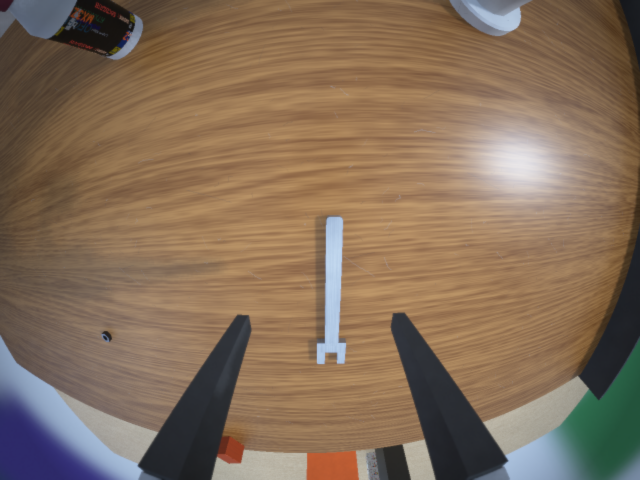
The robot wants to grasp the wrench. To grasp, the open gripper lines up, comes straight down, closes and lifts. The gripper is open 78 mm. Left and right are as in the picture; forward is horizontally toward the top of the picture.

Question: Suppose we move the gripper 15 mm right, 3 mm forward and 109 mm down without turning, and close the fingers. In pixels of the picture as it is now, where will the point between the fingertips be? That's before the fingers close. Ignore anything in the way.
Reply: (336, 247)

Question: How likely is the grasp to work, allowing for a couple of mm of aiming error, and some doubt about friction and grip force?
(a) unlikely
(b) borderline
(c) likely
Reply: c
